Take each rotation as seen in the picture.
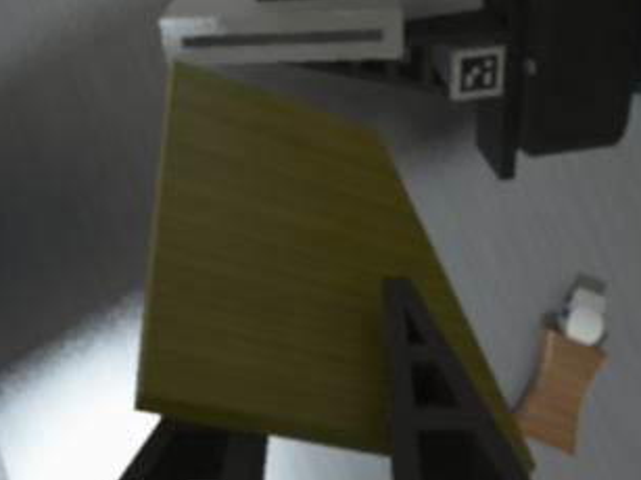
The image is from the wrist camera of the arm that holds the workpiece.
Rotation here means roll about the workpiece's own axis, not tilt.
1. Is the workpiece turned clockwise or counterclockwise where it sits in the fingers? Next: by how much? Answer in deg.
clockwise, 29 degrees
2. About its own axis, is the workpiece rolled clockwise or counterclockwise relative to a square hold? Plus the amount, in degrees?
clockwise, 29 degrees
